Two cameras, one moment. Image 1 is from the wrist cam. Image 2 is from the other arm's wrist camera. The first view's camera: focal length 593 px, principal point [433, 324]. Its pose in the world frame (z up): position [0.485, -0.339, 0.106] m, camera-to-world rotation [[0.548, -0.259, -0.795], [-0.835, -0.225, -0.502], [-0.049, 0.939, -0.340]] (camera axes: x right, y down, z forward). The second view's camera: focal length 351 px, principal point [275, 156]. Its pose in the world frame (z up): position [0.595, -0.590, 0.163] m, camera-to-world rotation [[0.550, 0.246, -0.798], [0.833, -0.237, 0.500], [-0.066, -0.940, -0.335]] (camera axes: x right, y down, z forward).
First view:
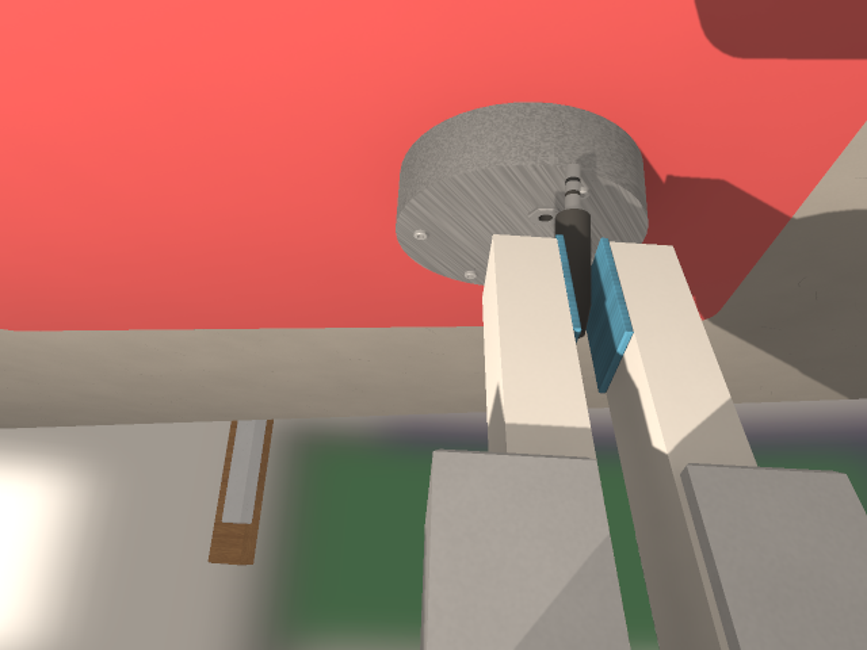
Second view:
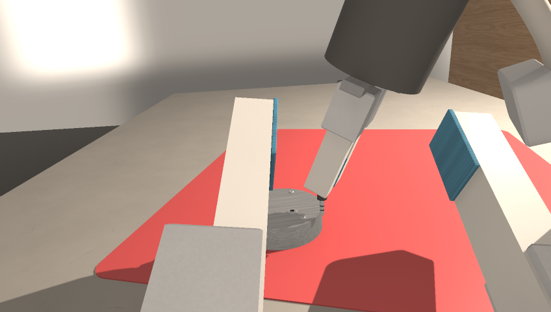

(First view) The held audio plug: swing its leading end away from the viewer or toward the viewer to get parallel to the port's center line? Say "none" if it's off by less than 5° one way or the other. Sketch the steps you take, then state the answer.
Leading end at [573, 165]
20 mm back along its center line: [572, 241]
If it were straight, that would be at [575, 241]
The difference has a component of 0.5 px toward the viewer
At about 2.1 px/mm, that's 0.5 / 2.1 = 0.2 mm
Its back end leans asin(0.2 / 20) = 1° that way, so its leading end points away from the viewer
So: none
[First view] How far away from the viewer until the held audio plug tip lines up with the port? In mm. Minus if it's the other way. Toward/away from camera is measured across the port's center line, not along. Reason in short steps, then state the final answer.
The first view: leading end at [573, 165], port at [545, 218]
The second view: leading end at [322, 214], port at [292, 210]
Let g be the gap along the axis, d the offset away from the first view's camera, and s the offset to the right in the first view
s ≈ 7.2 mm
In the first view it looks -11.8 mm out along the axis: 0.87 g + 0.5 d - 0.01 s = -11.8
In the second view it looks 23.9 mm across the axis (right is positive): -0.98 d - 0.18 s = 23.9
Solving: g = 1.3 mm, d = -25.7 mm
So: +25.7
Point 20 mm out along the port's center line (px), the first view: [546, 283]
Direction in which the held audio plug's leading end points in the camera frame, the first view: [0.08, -0.94, 0.34]
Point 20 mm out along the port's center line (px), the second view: [291, 189]
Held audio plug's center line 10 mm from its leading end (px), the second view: [322, 203]
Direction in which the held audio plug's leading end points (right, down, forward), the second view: [0.05, 0.95, 0.31]
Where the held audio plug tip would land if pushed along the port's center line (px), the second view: [322, 216]
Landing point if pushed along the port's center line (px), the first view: [572, 161]
